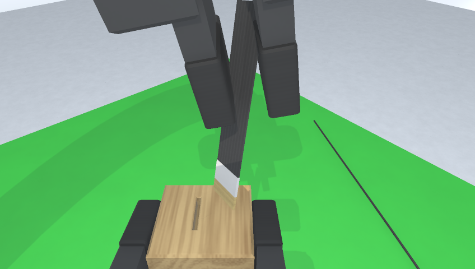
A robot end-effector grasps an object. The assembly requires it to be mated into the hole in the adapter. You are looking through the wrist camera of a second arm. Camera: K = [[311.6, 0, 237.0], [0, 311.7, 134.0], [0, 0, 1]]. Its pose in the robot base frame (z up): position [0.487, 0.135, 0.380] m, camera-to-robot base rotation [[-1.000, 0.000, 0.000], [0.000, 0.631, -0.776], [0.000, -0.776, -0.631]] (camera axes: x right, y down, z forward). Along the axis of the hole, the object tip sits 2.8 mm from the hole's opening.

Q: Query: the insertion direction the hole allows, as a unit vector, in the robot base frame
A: [0.00, 0.08, -1.00]

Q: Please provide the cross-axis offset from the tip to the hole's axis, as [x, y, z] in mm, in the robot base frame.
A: [7.6, 2.6, 0.2]

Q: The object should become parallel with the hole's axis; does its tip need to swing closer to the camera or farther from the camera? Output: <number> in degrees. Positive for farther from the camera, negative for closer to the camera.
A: +13

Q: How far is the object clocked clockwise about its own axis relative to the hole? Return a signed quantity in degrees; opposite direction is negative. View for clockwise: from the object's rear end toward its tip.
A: -31

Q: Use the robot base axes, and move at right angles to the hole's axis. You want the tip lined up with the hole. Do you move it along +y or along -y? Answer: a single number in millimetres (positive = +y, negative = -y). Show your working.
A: Move right ≈ -7.9 mm, along [-0.99, -0.13, -0.01]
Move farther from the camera ≈ -1.6 mm, along [0.13, -0.99, -0.07]
y: -7.9 × -0.13 + -1.6 × -0.99 = 2.6 mm
Answer: +2.6

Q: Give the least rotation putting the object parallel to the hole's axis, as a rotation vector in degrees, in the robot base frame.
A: [-14, 8, 1]

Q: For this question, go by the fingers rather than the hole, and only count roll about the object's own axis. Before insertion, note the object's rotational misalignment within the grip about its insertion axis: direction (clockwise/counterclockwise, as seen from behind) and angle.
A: Counterclockwise, 33°

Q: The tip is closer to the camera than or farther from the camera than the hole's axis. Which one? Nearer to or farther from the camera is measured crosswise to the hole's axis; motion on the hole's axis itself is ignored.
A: farther

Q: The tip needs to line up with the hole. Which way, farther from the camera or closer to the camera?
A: closer

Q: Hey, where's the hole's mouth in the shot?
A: x=196, y=212

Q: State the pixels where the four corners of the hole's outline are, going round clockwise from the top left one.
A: x=196, y=197, x=201, y=197, x=196, y=229, x=192, y=229

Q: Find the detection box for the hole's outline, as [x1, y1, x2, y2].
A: [192, 197, 201, 229]

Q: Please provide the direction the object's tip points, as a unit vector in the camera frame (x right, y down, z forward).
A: [-0.13, 0.92, 0.36]

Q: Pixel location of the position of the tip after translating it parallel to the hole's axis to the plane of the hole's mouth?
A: x=223, y=205

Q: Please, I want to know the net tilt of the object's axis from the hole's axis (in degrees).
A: 16
